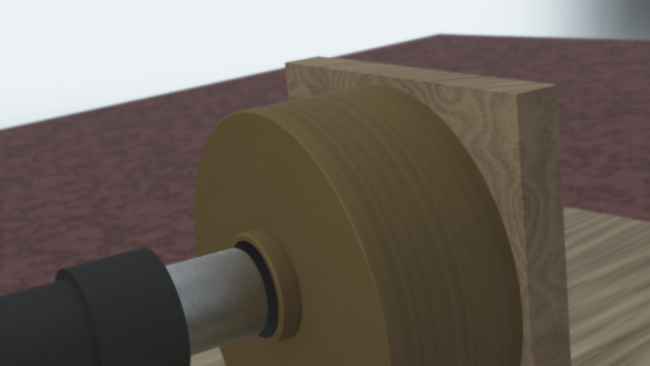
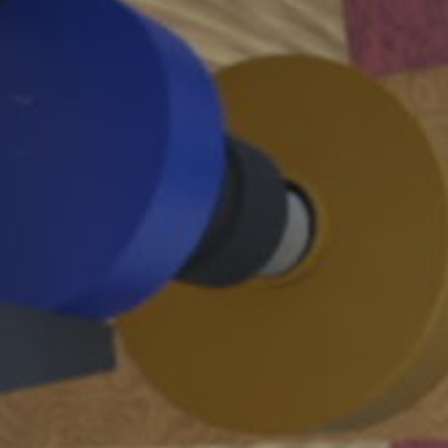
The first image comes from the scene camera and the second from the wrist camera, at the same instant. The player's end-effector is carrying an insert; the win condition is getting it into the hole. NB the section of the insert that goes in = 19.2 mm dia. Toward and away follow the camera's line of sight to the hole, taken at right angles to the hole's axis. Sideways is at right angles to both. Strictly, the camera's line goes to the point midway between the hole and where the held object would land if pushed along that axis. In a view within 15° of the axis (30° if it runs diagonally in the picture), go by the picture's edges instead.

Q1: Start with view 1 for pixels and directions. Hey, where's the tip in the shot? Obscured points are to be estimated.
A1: (247, 290)
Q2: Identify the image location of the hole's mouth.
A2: (253, 289)
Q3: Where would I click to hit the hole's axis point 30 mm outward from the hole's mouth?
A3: (123, 328)
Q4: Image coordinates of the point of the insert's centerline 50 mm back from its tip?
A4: (16, 359)
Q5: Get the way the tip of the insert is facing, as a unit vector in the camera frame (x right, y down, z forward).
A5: [0.85, -0.21, 0.48]
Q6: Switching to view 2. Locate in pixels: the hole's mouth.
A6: (269, 226)
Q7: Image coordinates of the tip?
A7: (267, 231)
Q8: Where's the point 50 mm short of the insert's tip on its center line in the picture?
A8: (131, 182)
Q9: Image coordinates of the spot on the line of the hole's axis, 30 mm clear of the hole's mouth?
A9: (195, 199)
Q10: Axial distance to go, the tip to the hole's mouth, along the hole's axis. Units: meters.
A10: 0.0023 m
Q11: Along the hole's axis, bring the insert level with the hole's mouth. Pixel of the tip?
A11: (272, 233)
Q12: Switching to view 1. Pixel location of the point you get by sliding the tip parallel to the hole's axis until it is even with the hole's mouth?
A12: (256, 287)
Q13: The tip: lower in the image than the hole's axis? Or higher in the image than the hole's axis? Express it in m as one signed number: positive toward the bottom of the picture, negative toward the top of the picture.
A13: -0.0002
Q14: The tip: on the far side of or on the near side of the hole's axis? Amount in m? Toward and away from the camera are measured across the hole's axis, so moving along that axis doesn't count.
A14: Near side, 0.0018 m
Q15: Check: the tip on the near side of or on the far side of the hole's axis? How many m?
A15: Near side, 0.0018 m
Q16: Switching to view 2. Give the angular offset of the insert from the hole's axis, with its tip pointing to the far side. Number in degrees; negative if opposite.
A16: 0.1
